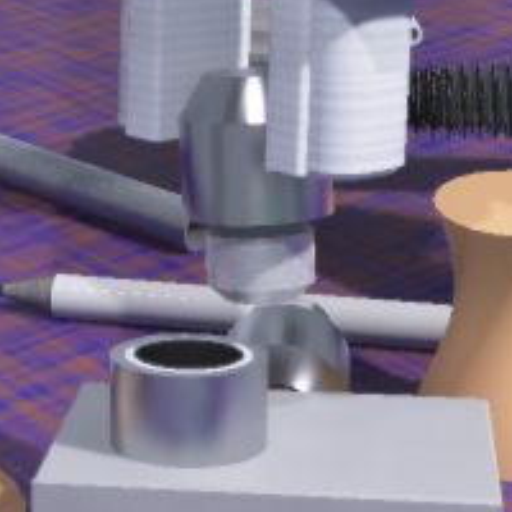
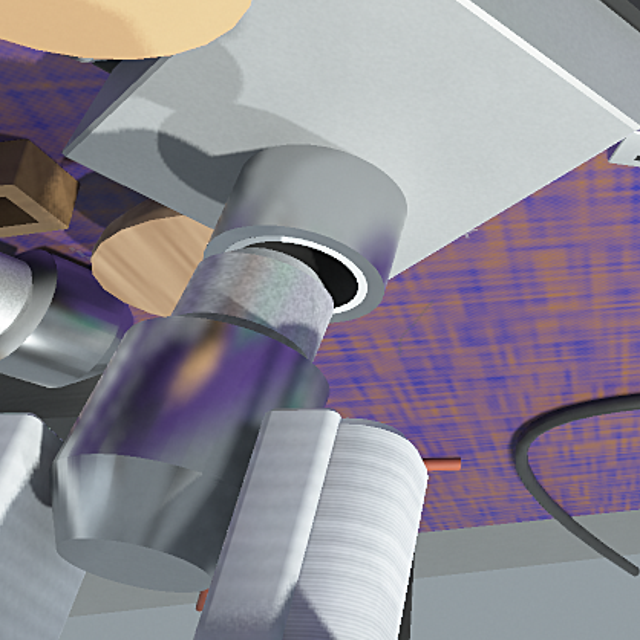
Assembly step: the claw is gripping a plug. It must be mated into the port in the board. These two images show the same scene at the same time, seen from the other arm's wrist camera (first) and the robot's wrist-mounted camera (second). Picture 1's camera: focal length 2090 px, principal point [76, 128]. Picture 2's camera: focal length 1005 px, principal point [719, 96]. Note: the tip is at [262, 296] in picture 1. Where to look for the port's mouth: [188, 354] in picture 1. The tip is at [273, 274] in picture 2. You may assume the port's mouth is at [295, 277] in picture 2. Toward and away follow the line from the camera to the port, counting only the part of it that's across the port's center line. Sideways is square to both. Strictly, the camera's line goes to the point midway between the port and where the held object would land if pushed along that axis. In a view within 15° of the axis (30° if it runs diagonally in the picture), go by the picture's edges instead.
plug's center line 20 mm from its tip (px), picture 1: [256, 177]
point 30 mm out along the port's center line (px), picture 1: [190, 174]
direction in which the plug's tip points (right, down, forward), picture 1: [0.05, 0.99, 0.12]
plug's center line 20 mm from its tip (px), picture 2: [207, 415]
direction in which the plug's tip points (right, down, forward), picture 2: [0.09, -0.72, 0.69]
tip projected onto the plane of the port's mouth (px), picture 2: [292, 224]
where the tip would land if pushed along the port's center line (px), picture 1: [261, 344]
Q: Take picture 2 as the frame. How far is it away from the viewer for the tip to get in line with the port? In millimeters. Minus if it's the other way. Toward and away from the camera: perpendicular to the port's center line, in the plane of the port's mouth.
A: 13.3
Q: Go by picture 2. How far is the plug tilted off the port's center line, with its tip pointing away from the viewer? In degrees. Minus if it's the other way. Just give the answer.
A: -2
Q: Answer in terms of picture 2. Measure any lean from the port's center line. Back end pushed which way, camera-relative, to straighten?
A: Toward the camera.
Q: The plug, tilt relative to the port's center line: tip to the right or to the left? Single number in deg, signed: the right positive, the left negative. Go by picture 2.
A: 4
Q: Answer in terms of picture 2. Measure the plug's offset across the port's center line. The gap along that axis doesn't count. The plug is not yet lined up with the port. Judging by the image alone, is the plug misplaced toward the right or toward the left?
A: Toward the left
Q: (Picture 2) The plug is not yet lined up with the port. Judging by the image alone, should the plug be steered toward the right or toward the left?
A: Toward the right
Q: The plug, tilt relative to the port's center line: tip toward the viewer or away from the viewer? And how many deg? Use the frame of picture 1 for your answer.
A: toward, 3°
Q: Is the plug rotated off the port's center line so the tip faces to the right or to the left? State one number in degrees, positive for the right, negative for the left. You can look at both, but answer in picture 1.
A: 3
